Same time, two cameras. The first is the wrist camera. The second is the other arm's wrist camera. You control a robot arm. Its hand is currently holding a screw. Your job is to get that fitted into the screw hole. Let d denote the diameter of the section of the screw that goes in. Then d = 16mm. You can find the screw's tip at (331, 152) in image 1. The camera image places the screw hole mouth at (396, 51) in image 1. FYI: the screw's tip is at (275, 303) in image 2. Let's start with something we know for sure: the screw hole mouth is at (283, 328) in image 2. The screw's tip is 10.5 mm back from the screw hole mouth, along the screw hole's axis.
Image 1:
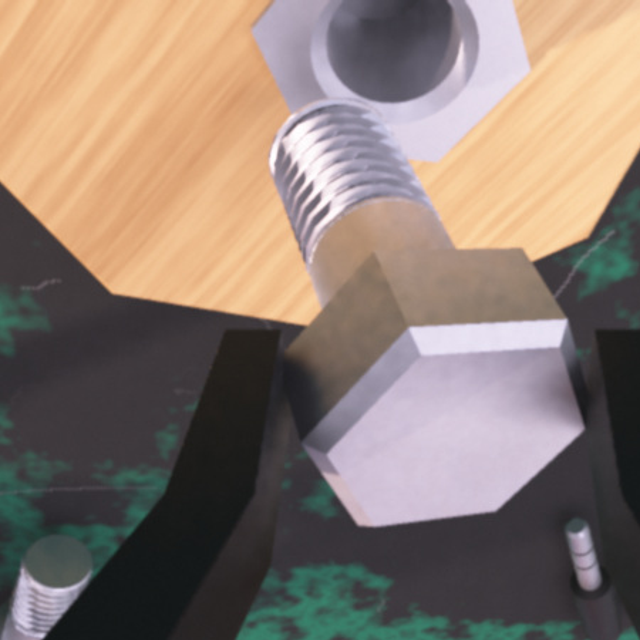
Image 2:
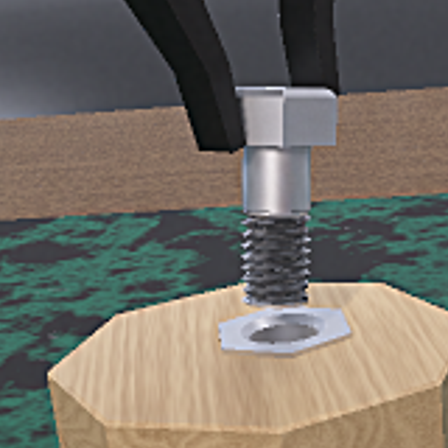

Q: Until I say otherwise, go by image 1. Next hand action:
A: Swing the screw's rear end 10.2 degrees left, pivoting on its tip. Shift the screw 10 mm right and 6 mm to the near side. Then slide it straight in.
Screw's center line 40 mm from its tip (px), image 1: (432, 376)
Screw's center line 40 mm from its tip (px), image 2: (277, 127)
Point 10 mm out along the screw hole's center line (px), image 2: (279, 289)
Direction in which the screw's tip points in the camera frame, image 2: [-0.01, 0.96, 0.27]
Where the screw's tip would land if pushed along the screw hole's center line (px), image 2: (279, 345)
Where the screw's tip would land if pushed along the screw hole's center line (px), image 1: (326, 106)

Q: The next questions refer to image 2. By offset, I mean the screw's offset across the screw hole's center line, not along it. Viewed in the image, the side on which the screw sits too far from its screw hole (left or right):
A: Left
